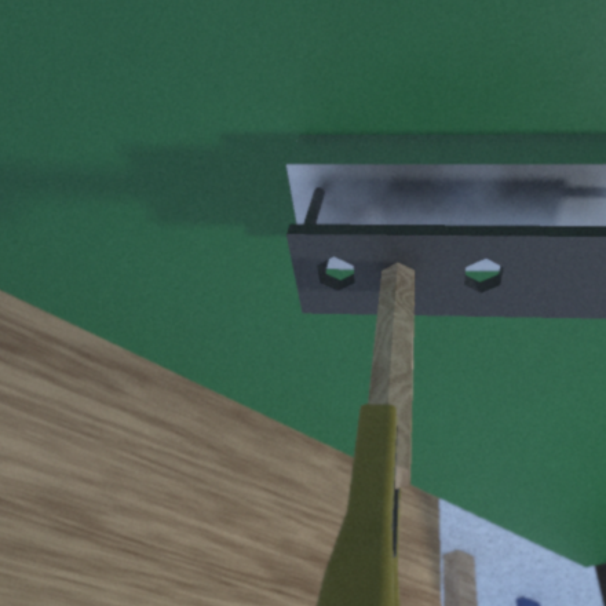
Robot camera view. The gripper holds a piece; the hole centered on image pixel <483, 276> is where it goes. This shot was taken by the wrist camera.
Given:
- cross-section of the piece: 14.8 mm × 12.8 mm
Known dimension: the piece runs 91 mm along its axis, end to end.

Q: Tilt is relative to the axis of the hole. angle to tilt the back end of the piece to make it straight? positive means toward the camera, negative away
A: -2°
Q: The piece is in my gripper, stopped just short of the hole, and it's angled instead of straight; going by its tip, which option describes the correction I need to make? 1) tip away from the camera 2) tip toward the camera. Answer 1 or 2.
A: 2
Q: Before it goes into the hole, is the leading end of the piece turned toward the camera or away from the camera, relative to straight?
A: away
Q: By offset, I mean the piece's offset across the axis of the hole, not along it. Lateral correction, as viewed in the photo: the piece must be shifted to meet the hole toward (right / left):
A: Right
